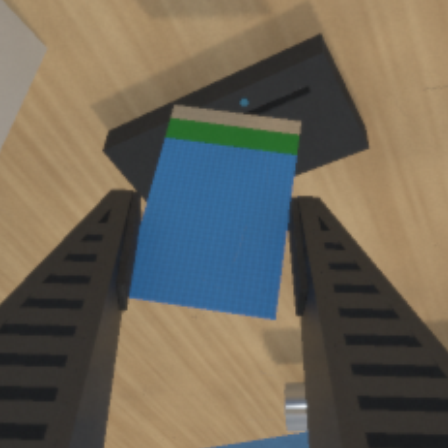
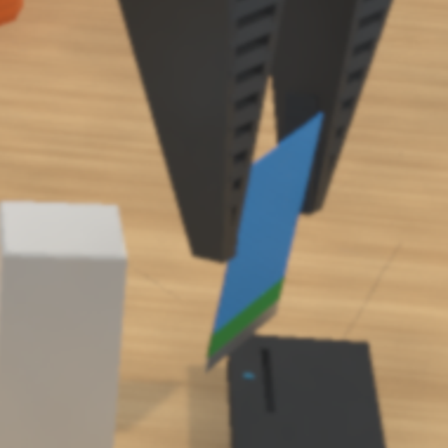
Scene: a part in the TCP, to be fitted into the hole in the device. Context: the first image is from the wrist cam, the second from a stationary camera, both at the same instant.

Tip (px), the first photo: (237, 114)
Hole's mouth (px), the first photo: (252, 114)
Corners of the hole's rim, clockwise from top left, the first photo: (196, 134), (308, 86), (311, 92), (200, 139)
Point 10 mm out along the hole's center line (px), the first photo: (251, 139)
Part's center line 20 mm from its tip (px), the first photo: (223, 182)
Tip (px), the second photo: (240, 343)
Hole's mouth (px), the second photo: (267, 378)
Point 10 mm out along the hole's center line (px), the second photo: (271, 334)
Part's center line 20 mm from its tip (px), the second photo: (258, 263)
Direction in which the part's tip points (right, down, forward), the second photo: [-0.15, 0.83, 0.53]
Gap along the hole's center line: 8 mm
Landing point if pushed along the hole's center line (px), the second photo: (237, 377)
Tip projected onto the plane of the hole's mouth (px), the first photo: (238, 94)
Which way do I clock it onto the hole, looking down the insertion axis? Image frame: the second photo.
Counterclockwise
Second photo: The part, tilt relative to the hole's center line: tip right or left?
Left
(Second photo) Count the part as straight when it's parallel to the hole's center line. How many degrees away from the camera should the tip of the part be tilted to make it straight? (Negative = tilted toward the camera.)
-10°
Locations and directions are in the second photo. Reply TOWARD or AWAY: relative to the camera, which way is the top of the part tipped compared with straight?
TOWARD
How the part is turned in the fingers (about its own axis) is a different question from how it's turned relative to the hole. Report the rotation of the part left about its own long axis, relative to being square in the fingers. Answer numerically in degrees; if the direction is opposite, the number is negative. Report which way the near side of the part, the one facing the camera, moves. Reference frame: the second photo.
-1
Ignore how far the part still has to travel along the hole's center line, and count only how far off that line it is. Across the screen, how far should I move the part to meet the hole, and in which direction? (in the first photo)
3 mm to the right
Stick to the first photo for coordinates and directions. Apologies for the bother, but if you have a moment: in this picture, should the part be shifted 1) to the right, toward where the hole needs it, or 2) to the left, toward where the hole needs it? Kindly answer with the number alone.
1
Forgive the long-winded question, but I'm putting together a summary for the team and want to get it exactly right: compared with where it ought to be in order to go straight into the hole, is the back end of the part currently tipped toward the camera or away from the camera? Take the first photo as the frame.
Away
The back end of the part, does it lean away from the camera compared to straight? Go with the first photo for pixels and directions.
Yes
